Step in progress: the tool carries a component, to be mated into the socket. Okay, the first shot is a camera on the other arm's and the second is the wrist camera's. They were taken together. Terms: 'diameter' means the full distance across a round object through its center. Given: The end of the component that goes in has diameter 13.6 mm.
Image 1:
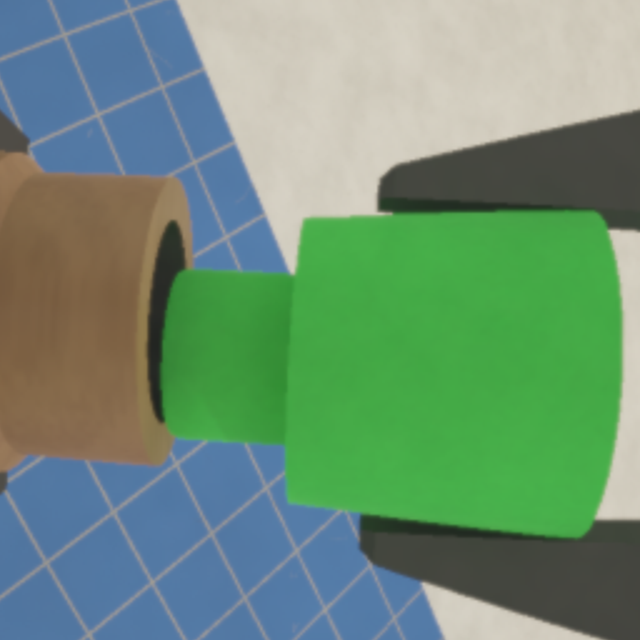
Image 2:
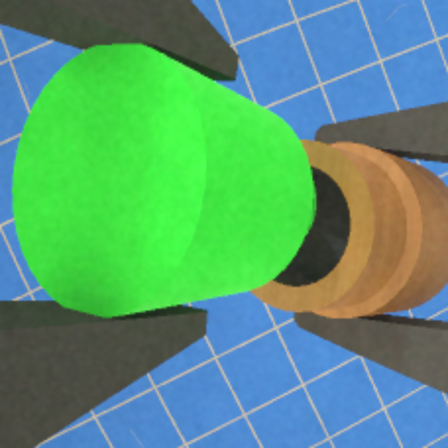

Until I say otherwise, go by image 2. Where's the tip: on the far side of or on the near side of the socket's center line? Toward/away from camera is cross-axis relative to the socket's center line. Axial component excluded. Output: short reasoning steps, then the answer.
Image 2: tip at [272, 203], socket at [295, 225]
Image 1: tip at [177, 353], socket at [168, 321]
Let g be the gap along the axis, d the offset away from image 2's camera, and s the offset downward in image 2
s ≈ -2.3 mm
In image 2 it looks 3.3 mm out along the axis: 0.5 g + 0.86 d + 0.02 s = 3.3
In image 1 it looks 0.9 mm out along the axis: 0.98 g + 0.19 d + 0.01 s = 0.9
Solving: g = 0.2 mm, d = 3.8 mm
Answer: Far side
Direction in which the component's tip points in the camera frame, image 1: [-1.00, -0.05, 0.02]
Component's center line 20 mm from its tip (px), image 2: [175, 189]
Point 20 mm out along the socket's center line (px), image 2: [201, 214]
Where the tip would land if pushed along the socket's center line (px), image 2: [273, 203]
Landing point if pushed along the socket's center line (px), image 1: [175, 353]
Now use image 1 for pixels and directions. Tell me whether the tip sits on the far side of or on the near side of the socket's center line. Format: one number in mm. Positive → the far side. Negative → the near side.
3.7
